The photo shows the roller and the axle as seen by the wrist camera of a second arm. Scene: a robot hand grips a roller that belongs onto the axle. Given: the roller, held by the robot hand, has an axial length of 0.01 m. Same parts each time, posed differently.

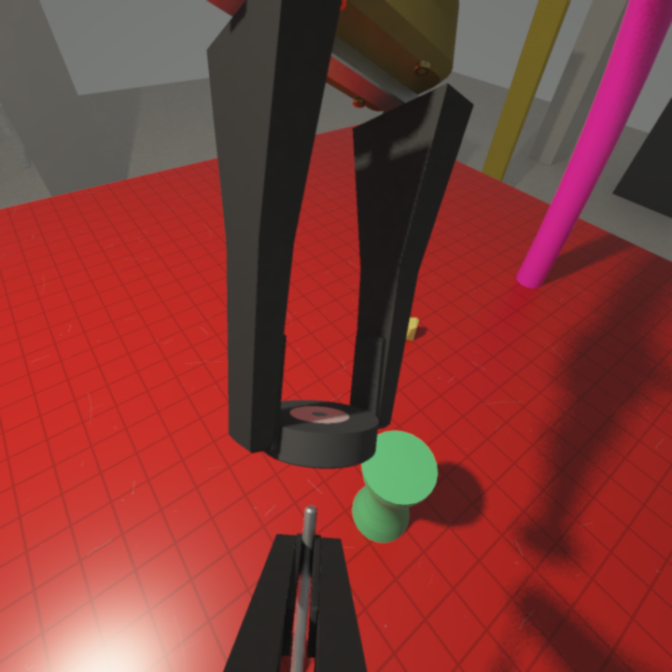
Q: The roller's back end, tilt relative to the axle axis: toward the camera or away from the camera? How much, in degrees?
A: 0°
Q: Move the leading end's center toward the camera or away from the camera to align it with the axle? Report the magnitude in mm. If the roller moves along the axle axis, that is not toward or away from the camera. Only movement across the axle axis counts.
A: 0.0 mm
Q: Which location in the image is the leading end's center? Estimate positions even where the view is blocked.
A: (316, 445)
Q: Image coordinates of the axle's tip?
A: (311, 507)
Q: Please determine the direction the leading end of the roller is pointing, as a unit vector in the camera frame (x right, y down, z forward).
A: [-0.09, 0.99, 0.06]

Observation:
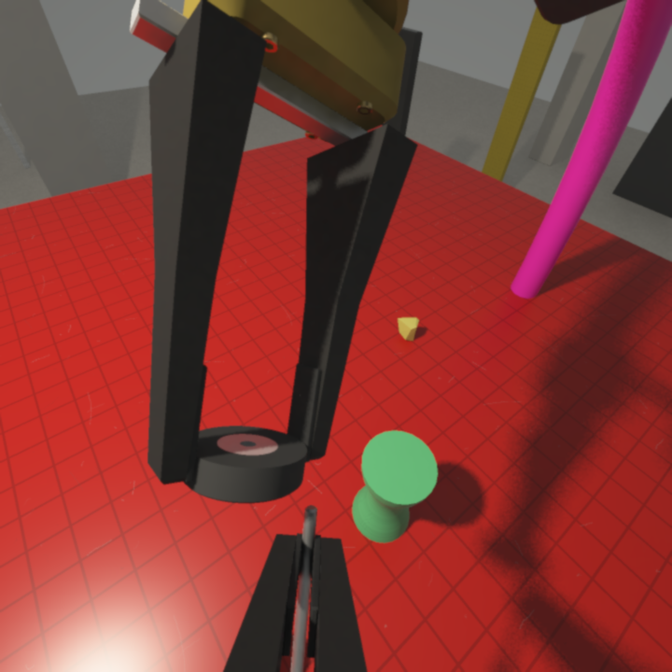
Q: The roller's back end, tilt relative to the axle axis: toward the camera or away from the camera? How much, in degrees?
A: Away, 1°
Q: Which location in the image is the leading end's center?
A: (243, 475)
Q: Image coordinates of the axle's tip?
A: (311, 507)
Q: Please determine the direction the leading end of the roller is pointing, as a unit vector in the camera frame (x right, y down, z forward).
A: [-0.14, 0.99, 0.03]

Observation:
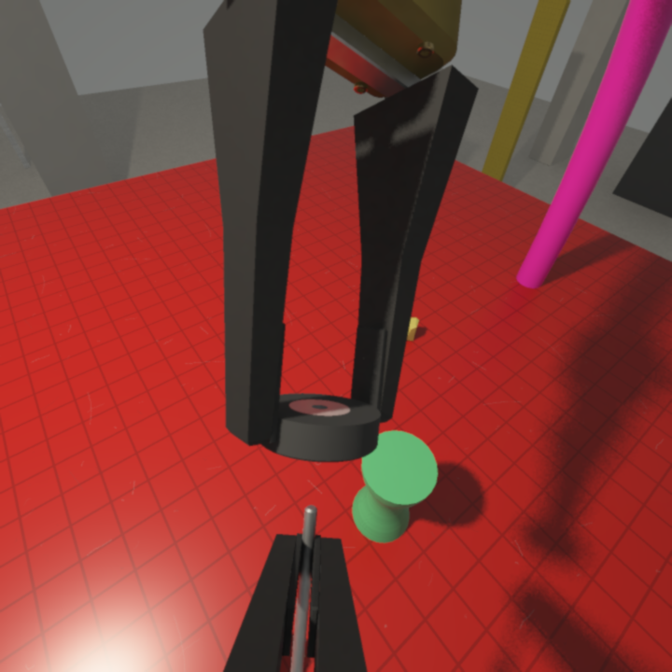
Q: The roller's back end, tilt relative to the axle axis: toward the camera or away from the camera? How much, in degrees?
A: 0°
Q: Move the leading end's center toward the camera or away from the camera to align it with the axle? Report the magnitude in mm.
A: Away, 3.3 mm
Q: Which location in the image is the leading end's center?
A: (316, 439)
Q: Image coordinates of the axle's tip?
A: (311, 507)
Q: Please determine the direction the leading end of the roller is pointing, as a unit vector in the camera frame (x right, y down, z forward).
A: [-0.09, 0.99, 0.06]

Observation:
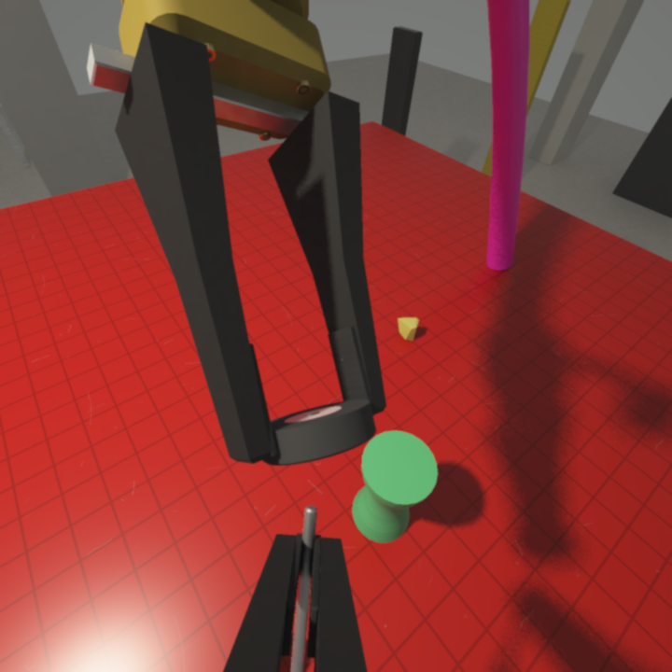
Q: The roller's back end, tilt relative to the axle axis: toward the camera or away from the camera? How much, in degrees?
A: Away, 7°
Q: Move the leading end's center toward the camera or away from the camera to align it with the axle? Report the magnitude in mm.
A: Toward, 0.9 mm
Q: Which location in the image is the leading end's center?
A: (320, 445)
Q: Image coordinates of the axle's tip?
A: (311, 507)
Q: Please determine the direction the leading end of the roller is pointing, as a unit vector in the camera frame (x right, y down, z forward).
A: [0.23, 0.97, -0.06]
